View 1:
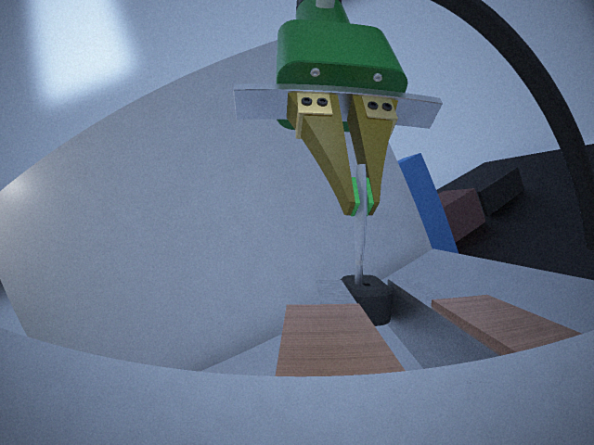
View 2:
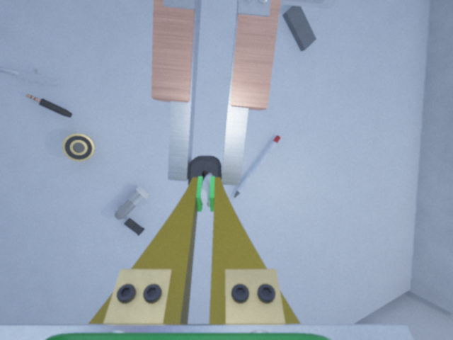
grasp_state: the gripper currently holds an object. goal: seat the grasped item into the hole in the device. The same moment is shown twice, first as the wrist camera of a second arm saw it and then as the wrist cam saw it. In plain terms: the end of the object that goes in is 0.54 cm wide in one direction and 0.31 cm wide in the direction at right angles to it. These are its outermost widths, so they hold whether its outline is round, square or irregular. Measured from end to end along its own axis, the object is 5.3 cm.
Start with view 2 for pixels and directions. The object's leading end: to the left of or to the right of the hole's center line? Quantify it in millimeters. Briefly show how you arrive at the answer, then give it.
Leading end at x=210, y=176, hole at x=204, y=174
Gap along the axis ≈ 0.1 mm
Pushed straight in, it lands at x=210, y=176
Its miss has a component of 5.7 px to the right
Scale that way ≈ 1.56 px/mm
Offset = 5.7 / 1.56 = 3.7 mm
=> 3.7 mm right

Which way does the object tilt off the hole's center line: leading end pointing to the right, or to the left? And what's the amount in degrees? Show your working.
Leading end at x=210, y=176
50 mm back along its center line: x=204, y=195
If it were straight, that would be at x=204, y=195
The difference has a component of 0.0 px to the left
At about 2.26 px/mm, that's 0.0 / 2.26 = 0.0 mm
Its rear end leans asin(0.0 / 50) = 0° that way
=> 0°
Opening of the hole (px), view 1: x=366, y=284
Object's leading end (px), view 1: x=358, y=283
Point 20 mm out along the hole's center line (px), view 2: x=202, y=180
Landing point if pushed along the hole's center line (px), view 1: x=358, y=284

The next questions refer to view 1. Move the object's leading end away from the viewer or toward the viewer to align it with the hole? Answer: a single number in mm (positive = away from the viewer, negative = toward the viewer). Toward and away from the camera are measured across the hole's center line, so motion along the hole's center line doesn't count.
0.0

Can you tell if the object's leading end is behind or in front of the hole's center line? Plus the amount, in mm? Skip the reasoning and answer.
0.0 mm

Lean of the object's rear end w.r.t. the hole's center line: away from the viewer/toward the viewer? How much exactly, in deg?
0°
